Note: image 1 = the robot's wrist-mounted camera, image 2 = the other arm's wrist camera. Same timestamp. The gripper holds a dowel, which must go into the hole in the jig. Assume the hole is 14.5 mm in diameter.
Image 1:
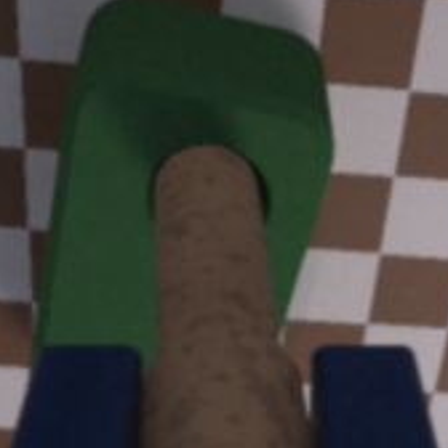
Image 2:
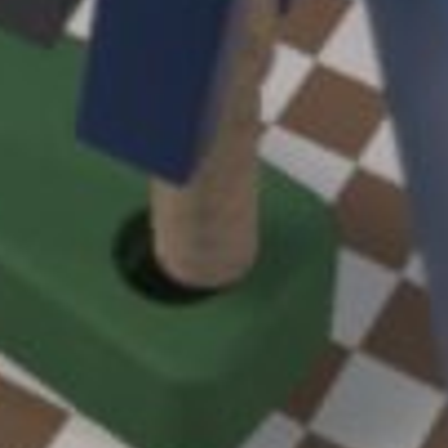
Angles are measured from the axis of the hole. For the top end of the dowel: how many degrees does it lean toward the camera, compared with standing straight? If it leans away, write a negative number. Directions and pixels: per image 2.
+3°

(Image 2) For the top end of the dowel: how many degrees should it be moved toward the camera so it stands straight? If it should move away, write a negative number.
-3°

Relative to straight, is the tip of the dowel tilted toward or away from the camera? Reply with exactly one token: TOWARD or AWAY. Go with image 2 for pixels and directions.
AWAY

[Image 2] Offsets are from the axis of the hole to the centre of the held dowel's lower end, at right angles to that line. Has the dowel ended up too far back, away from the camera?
No

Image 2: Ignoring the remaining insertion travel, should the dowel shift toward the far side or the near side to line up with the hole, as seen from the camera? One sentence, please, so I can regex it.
It should shift toward the far side.

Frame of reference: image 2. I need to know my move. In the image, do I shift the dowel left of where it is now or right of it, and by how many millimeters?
Left of it, 3.3 mm

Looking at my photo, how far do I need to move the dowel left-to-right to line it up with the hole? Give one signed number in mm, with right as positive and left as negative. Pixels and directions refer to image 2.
-3.3 mm
